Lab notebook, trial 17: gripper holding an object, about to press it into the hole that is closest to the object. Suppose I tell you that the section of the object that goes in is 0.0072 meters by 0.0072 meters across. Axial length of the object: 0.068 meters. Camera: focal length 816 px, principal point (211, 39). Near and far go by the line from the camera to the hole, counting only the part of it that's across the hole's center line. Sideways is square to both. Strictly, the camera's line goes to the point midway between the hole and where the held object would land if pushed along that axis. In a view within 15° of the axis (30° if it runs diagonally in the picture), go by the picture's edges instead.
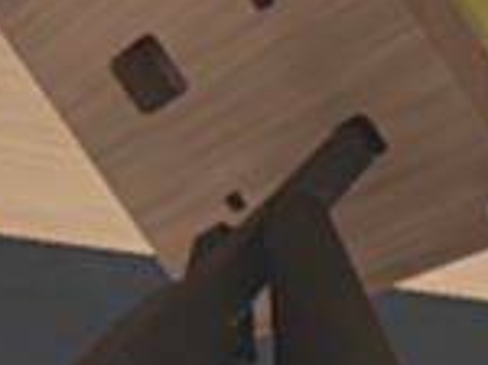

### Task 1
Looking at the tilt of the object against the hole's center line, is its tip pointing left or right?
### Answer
Right
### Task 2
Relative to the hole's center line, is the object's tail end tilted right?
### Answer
No
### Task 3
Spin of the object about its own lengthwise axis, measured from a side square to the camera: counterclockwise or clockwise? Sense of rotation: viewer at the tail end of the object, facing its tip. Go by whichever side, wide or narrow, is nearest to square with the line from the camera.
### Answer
Clockwise
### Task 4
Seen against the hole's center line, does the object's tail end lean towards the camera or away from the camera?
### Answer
Away
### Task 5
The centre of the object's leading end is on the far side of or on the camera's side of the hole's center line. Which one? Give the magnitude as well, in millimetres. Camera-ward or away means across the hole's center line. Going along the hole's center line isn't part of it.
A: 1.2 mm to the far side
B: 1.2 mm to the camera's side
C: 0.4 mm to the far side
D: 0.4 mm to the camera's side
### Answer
A
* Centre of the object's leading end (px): (348, 151)
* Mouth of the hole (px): (358, 139)
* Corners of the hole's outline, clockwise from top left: (327, 130), (364, 110), (391, 149), (353, 168)
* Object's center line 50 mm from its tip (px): (185, 325)
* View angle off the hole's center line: 30.4 degrees
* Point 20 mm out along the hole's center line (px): (322, 195)
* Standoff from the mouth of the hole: 3.1 mm
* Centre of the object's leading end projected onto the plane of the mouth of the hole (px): (353, 143)
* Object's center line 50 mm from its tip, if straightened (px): (227, 332)
